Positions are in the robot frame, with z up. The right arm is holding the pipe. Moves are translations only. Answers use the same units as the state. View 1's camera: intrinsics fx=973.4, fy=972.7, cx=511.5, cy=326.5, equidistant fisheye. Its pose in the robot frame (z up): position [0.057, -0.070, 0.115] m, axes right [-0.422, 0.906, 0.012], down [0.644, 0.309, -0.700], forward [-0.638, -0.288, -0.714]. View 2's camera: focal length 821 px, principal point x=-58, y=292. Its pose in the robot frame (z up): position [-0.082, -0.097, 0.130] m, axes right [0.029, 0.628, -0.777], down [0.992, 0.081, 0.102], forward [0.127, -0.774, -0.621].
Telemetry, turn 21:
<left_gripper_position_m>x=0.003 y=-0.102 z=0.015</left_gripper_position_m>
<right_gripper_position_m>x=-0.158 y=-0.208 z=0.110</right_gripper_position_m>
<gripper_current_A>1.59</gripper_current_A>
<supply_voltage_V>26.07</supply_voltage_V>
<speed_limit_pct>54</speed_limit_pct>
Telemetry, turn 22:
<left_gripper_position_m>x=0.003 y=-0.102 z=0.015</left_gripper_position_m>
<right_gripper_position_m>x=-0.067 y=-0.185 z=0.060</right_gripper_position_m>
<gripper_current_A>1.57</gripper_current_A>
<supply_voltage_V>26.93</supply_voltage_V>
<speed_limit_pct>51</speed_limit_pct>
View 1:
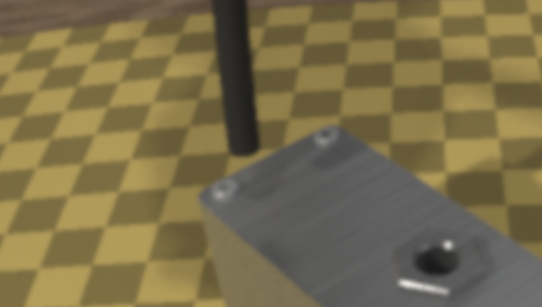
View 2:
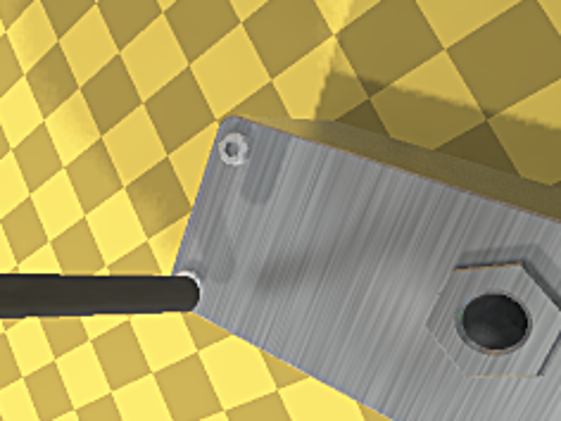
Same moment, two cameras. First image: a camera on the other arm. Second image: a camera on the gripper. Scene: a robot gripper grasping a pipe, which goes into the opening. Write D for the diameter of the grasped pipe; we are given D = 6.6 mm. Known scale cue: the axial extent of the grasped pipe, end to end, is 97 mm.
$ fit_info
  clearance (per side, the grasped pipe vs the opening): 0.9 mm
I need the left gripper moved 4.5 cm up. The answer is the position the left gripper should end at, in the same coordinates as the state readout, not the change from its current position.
x=0.003 y=-0.102 z=0.060
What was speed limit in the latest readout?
51%
